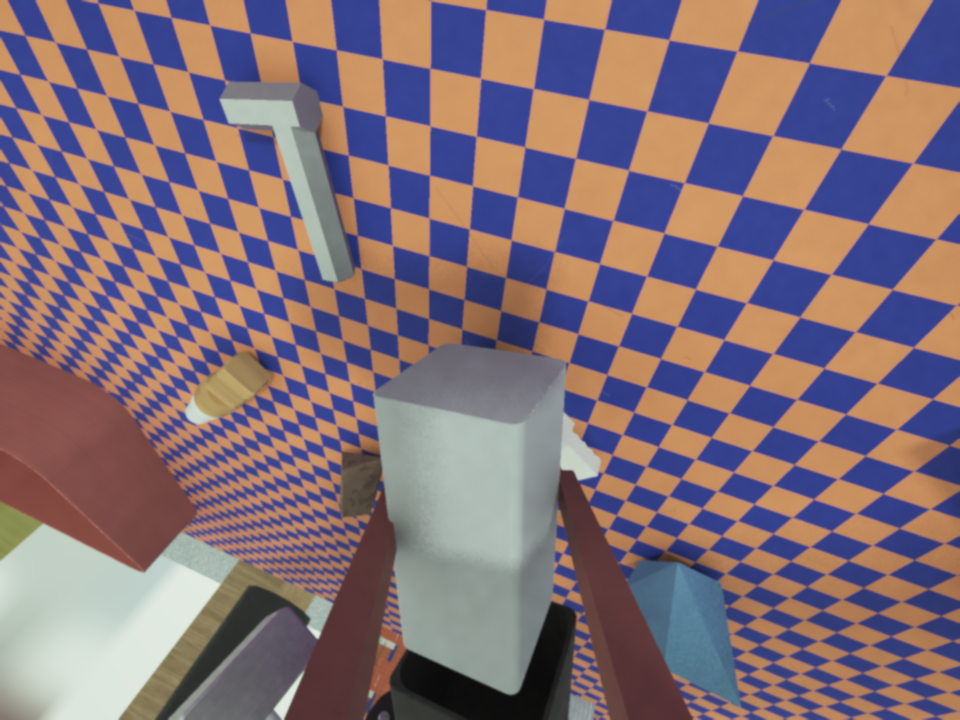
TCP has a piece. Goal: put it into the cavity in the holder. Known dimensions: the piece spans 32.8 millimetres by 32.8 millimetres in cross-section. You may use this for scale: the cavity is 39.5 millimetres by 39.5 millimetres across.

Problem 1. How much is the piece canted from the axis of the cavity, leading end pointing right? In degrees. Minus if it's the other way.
0
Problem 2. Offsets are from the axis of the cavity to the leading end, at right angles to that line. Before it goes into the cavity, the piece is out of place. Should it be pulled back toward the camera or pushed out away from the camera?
Pulled back
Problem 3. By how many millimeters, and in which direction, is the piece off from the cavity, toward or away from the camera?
1.4 mm away from the camera
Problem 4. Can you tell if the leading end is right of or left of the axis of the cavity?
left
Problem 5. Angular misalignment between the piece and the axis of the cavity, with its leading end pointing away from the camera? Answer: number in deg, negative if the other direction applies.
-1
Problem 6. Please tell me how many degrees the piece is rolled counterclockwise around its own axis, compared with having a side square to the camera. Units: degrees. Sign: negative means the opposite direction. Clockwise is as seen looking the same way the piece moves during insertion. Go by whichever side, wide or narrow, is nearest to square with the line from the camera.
-25
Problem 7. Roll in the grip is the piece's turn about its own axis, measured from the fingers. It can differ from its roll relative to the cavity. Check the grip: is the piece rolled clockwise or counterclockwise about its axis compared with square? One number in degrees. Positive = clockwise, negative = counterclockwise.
25
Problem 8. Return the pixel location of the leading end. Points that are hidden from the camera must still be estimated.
x=481, y=616
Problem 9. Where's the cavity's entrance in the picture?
x=488, y=644
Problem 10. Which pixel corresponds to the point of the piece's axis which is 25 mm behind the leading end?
x=480, y=548
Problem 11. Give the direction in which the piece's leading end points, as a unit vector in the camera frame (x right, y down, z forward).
[0.02, 0.92, 0.39]
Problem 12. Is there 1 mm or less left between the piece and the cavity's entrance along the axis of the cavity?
no
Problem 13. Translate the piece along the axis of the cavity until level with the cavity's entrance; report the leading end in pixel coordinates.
x=482, y=639
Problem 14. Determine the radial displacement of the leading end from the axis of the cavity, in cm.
0.22 cm
